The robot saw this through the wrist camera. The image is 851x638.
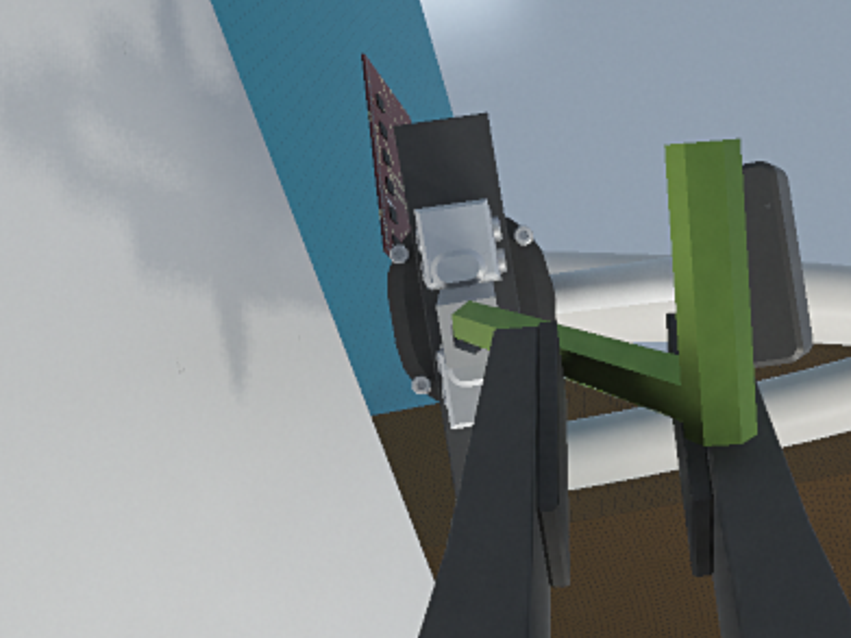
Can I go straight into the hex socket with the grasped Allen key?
Not yet. Swing the grasped Allen key's back end 20 degrees left, pivoting on its tip. Twist it 4 degrees counterclockwise, as seen from its back end. Move the grasped Allen key 4 mm down in the image. Then push it straight in.
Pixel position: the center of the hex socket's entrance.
(471, 333)
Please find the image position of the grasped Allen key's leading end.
(470, 322)
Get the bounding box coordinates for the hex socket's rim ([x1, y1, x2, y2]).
[451, 312, 491, 353]
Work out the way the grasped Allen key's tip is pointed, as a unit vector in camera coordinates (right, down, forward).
[-0.44, -0.12, 0.89]
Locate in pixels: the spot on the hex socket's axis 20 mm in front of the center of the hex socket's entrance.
(471, 354)
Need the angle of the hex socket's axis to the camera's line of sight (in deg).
9 degrees
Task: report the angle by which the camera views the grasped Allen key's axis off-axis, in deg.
21 degrees
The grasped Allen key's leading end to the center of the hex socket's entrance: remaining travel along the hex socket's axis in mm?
Can't tell exactly from nearly end-on: about 3 to 22 mm. A side view would help.
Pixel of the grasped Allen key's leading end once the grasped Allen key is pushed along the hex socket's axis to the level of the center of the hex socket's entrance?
(470, 311)
